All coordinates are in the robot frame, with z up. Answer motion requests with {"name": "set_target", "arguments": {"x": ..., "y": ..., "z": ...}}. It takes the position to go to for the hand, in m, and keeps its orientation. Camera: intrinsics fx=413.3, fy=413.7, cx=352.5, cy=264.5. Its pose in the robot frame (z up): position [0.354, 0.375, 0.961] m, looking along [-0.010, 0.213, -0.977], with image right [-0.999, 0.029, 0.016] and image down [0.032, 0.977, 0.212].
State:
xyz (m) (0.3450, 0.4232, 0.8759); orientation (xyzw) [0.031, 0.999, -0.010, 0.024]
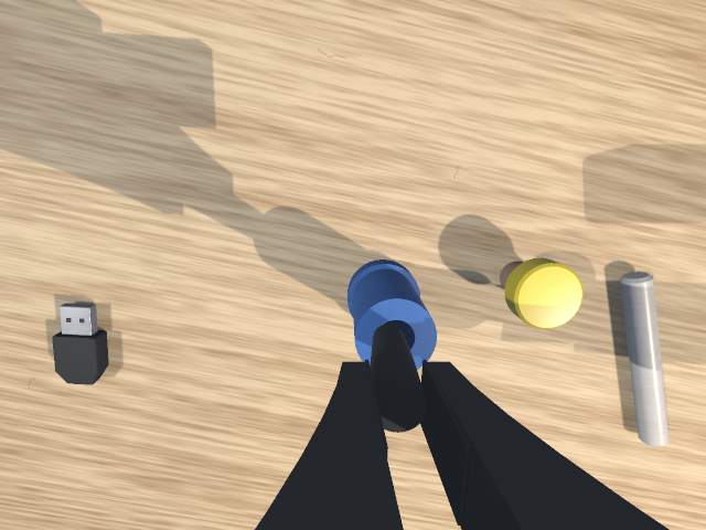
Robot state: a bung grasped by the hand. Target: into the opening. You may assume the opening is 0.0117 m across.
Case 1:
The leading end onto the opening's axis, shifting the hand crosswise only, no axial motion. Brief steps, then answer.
Now at (0.3450, 0.4232, 0.8759)
Move by (-0.0022, 0.0001, 0.0000)
x: 0.3450 - 0.0022 = 0.3428
y: 0.4232 + 0.0001 = 0.4233
z: 0.8759 + 0.0000 = 0.8759
Answer: {"name": "set_target", "arguments": {"x": 0.3428, "y": 0.4233, "z": 0.8759}}
